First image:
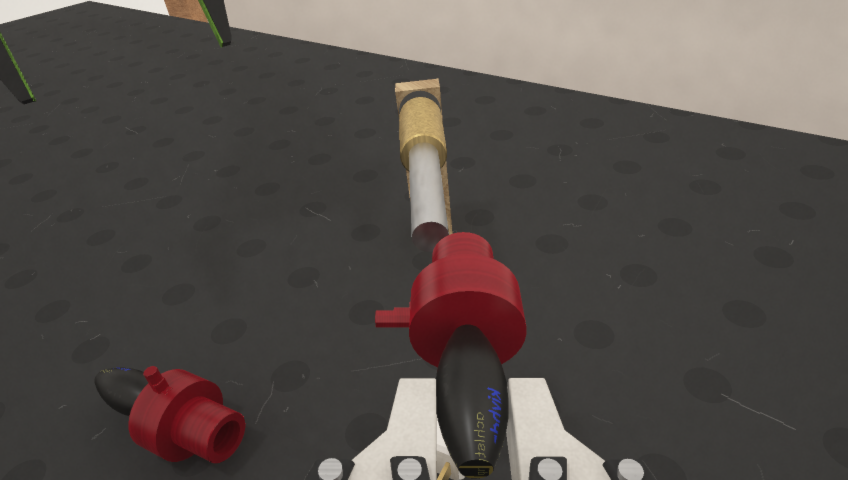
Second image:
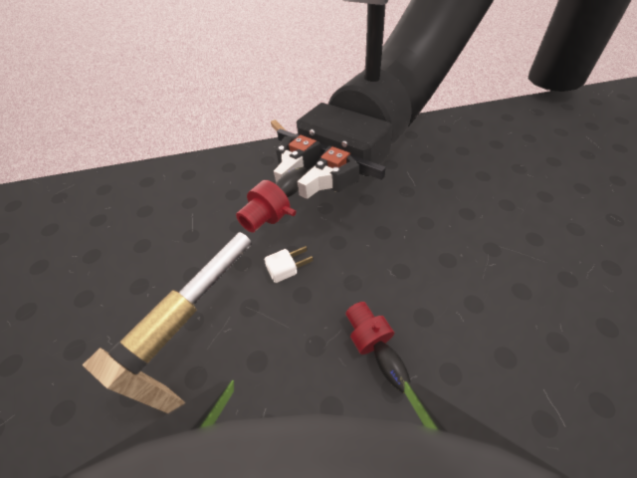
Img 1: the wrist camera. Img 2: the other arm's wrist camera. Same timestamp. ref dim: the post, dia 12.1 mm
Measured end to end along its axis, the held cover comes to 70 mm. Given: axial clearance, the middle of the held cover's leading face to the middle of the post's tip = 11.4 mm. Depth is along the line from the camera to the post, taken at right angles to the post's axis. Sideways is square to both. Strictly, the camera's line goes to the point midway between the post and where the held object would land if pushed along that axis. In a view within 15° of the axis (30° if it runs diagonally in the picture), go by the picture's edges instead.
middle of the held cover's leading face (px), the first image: [462, 255]
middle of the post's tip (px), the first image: [430, 237]
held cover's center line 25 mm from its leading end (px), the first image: [466, 314]
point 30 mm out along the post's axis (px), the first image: [435, 300]
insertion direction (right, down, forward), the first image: [-0.04, -0.59, 0.80]
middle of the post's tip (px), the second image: [244, 239]
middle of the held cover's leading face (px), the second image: [245, 222]
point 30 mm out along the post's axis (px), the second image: [271, 211]
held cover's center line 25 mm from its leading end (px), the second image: [268, 202]
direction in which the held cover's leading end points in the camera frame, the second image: [-0.59, 0.65, -0.47]
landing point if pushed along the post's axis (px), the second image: [234, 233]
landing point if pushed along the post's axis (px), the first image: [459, 234]
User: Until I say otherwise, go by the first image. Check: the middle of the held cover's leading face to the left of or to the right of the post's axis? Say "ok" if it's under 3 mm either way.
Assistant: right
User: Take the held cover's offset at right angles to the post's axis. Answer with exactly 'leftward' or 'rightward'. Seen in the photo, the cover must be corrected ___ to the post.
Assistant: leftward
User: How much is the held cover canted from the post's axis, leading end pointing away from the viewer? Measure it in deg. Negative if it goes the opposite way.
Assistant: 0
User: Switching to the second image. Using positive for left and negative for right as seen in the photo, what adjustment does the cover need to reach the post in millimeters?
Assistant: -7.6 mm
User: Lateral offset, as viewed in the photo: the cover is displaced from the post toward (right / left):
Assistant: Left
